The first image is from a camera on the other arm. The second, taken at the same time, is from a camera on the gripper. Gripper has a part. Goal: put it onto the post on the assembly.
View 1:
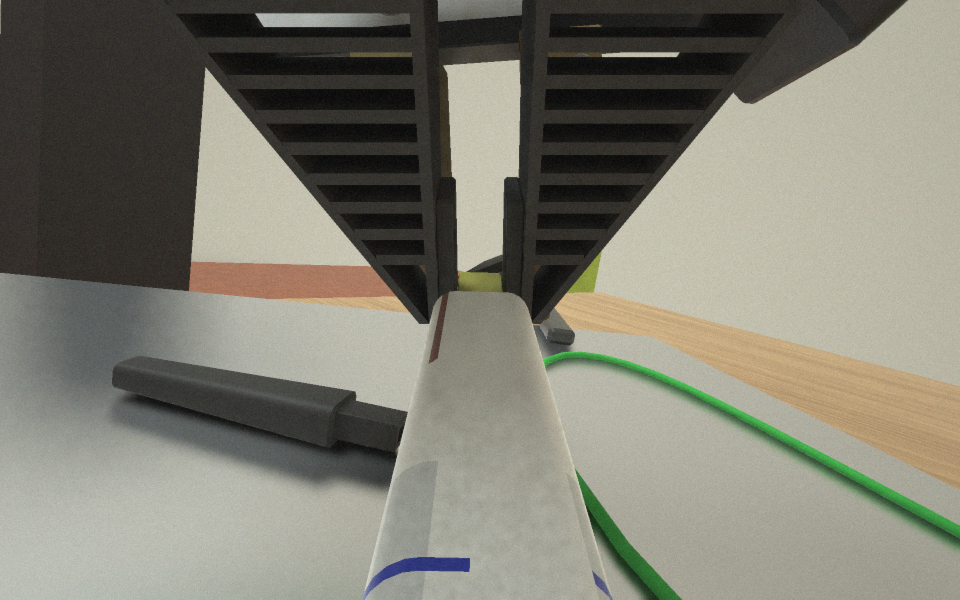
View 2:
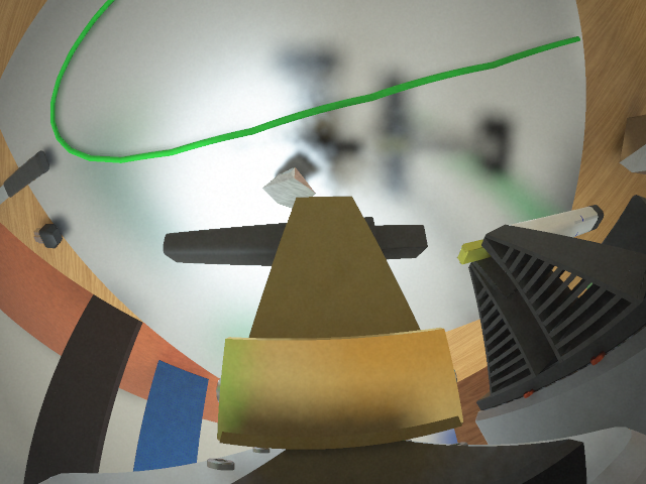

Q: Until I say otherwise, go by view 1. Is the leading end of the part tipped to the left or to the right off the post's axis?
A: Left
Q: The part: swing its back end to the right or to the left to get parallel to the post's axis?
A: Left
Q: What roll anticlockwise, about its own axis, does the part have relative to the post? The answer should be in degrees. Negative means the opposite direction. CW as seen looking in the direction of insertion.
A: -23
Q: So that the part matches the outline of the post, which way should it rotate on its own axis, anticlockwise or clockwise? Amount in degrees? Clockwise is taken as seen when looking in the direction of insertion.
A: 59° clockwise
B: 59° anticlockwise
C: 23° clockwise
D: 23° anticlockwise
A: D
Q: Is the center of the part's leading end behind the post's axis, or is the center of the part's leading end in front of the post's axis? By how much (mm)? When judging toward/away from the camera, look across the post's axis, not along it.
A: 9 mm behind
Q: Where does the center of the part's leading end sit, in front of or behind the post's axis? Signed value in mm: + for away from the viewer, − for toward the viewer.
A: 9
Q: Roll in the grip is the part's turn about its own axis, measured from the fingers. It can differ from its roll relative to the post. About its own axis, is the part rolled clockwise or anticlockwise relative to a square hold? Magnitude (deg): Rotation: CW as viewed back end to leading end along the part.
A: 18° clockwise
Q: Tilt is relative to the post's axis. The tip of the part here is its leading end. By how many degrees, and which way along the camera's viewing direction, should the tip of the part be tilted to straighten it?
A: 8° away from the camera
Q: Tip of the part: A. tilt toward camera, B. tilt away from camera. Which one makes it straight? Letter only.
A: B
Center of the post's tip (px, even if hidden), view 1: [479, 281]
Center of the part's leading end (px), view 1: [481, 308]
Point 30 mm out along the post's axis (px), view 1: [478, 249]
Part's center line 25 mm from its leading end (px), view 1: [488, 291]
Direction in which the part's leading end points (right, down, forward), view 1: [-0.07, 0.15, -0.99]
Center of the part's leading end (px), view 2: [420, 242]
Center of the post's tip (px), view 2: [460, 254]
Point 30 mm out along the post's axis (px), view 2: [381, 272]
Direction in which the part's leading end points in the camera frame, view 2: [1.00, -0.03, 0.03]
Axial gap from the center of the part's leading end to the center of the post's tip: 13 mm
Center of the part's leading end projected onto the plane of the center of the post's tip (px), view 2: [450, 236]
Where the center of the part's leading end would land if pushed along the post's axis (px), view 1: [482, 327]
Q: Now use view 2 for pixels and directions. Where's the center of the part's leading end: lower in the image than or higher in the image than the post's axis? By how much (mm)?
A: 7 mm higher
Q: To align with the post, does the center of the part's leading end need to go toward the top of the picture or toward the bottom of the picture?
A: Down
